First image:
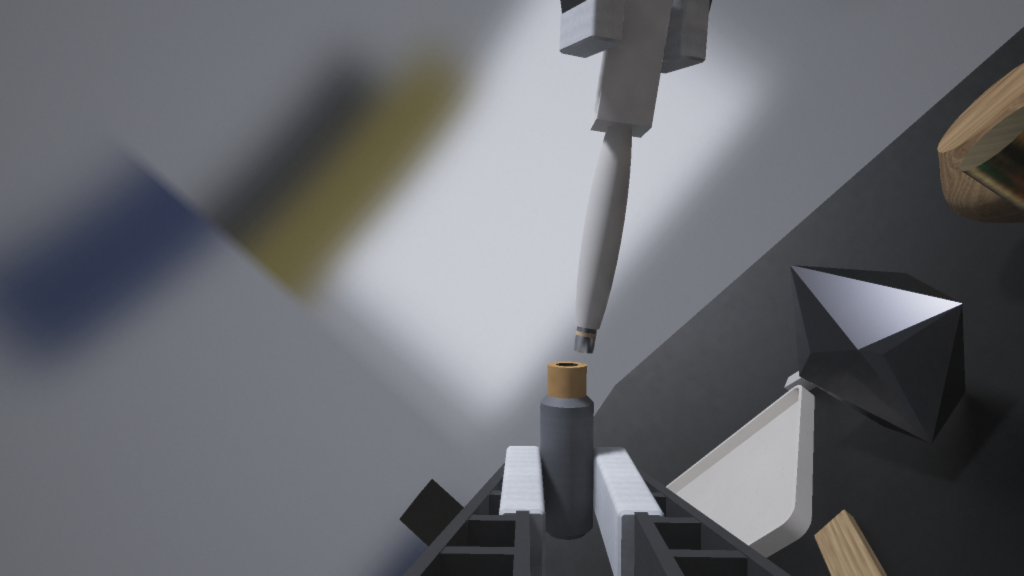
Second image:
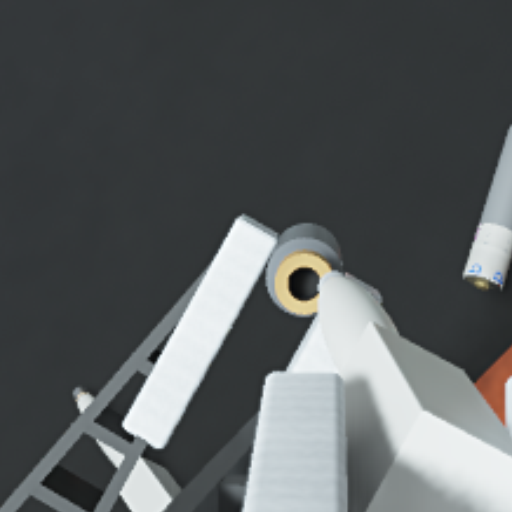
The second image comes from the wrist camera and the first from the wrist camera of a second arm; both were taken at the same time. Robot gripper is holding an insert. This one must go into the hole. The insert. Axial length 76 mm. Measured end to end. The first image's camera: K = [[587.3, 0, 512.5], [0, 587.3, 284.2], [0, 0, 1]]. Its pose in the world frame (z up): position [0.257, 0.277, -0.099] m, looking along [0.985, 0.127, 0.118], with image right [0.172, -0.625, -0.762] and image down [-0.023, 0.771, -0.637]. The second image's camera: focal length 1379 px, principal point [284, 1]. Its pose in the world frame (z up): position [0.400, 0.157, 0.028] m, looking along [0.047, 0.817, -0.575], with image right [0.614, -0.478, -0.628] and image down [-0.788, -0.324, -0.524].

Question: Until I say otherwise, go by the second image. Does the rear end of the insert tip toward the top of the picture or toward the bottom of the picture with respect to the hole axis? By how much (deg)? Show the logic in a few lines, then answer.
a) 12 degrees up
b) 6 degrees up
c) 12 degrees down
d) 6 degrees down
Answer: Leading end at [333, 286]
50 mm back along its center line: [395, 402]
If it were straight, that would be at [338, 349]
The difference has a component of 53.9 px toward the bottom of the picture
At about 10.2 px/mm, that's 53.9 / 10.2 = 5.3 mm
Its rear end leans asin(5.3 / 50) = 6° that way, so its leading end points toward the top of the picture
So: d
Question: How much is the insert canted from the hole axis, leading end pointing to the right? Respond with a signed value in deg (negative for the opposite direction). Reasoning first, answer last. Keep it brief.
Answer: Leading end at [333, 286]
50 mm back along its center line: [395, 402]
If it were straight, that would be at [338, 349]
The difference has a component of 56.3 px to the right
At about 10.03 px/mm, that's 56.3 / 10.03 = 5.6 mm
Its rear end leans asin(5.6 / 50) = 6° that way, so its leading end points to the left
So: -6
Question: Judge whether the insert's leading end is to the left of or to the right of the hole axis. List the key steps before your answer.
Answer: Leading end at [333, 286], hole at [304, 284]
Gap along the axis ≈ 2.5 mm
Pushed straight in, it lands at [333, 284]
Its miss has a component of 29.4 px to the right
Scale that way ≈ 7.26 px/mm
Offset = 29.4 / 7.26 = 4.0 mm
So: Right
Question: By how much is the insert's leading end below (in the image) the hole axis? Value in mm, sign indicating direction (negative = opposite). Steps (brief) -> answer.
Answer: Leading end at [333, 286], hole at [304, 284]
Gap along the axis ≈ 2.5 mm
Pushed straight in, it lands at [333, 284]
Its miss has a component of 0.2 px toward the bottom of the picture
Scale that way ≈ 7.35 px/mm
Offset = 0.2 / 7.35 = 0.0 mm
So: 0.0
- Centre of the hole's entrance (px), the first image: [567, 364]
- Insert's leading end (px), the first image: [583, 351]
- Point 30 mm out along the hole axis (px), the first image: [567, 221]
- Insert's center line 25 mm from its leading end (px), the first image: [602, 235]
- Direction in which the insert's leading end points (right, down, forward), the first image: [-0.15, 0.99, 0.06]
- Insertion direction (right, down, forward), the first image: [0.00, 1.00, 0.02]
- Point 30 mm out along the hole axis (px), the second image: [301, 316]
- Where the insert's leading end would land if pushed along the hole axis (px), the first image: [583, 363]
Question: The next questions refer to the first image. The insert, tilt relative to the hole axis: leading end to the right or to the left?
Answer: Left
